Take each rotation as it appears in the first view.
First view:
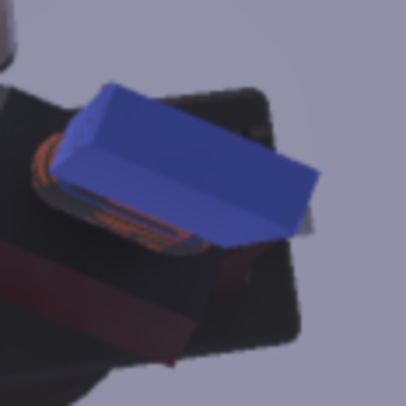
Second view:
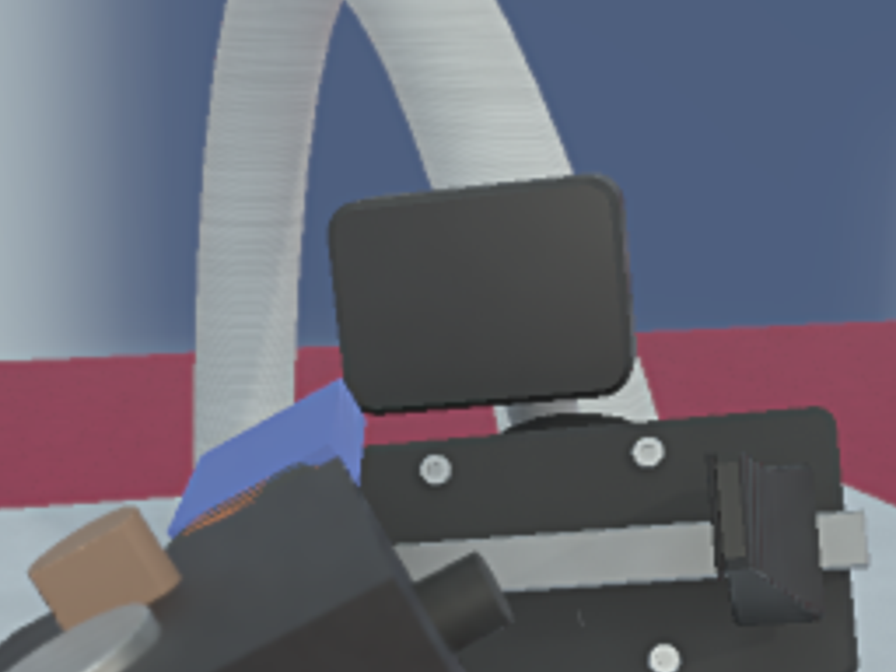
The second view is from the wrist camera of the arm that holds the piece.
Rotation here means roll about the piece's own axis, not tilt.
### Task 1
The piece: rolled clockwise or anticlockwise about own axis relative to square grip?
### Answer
clockwise
